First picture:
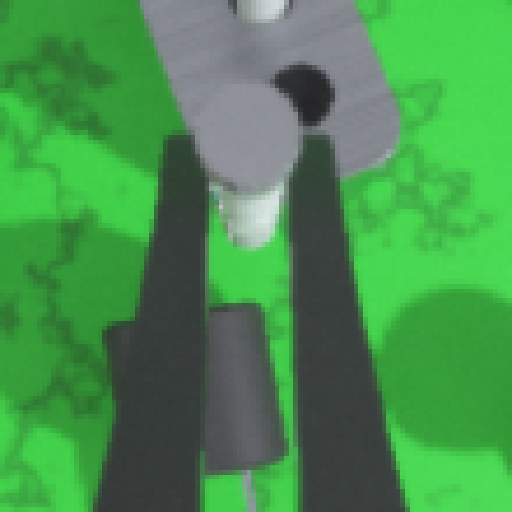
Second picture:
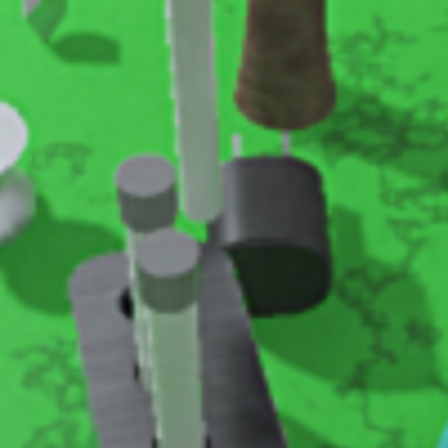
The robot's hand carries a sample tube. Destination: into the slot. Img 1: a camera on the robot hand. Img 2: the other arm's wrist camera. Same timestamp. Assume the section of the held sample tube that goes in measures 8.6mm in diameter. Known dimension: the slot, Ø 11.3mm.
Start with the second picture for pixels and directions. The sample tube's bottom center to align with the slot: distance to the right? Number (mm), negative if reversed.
-13.5
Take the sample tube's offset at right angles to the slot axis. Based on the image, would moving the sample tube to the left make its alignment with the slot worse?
No
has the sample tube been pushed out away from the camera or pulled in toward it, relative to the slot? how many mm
pushed out away from the camera, 19.7 mm
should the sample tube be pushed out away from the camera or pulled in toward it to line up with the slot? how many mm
pulled in toward the camera, 19.7 mm
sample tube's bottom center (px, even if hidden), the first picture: (248,223)
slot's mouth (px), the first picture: (301,96)
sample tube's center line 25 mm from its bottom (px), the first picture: (248,207)
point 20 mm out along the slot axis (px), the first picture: (304,75)
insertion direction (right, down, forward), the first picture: [0.01, 0.31, 0.95]
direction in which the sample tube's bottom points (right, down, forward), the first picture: [0.00, 0.32, 0.95]
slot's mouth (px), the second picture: (145,302)
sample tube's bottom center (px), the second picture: (202,209)
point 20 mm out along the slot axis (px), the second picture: (138,235)
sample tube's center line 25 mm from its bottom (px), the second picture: (197,123)
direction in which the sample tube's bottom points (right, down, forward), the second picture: [0.03, 0.67, 0.74]
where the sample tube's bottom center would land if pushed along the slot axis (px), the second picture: (203,229)
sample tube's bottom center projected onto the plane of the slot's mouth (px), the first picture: (249,226)
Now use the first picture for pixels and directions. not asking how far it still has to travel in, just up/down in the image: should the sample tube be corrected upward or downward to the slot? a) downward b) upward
b
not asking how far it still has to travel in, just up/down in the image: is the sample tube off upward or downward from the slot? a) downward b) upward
a
